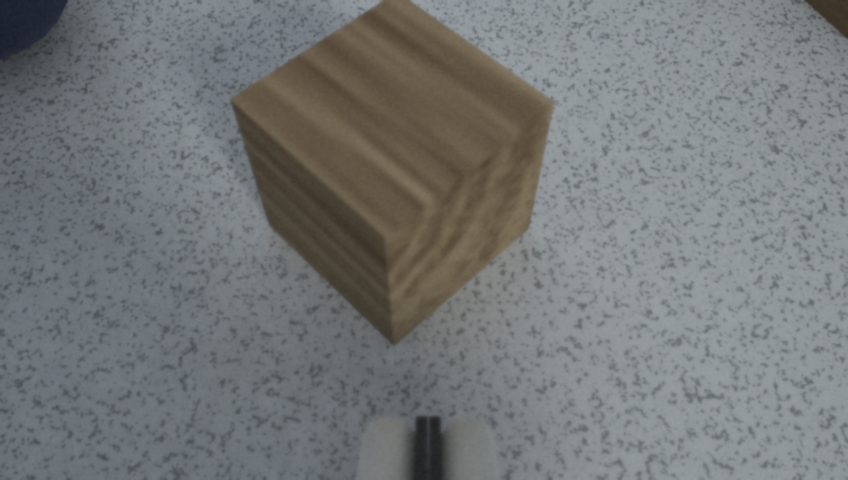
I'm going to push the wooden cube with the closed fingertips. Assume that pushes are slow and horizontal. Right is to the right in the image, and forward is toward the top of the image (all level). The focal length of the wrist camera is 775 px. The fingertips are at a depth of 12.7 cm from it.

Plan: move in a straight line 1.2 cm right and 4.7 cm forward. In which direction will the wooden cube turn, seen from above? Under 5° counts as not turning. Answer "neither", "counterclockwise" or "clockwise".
counterclockwise

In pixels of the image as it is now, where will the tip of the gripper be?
(489, 223)

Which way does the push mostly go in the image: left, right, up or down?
up

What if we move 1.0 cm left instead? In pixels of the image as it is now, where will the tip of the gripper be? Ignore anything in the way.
(364, 463)
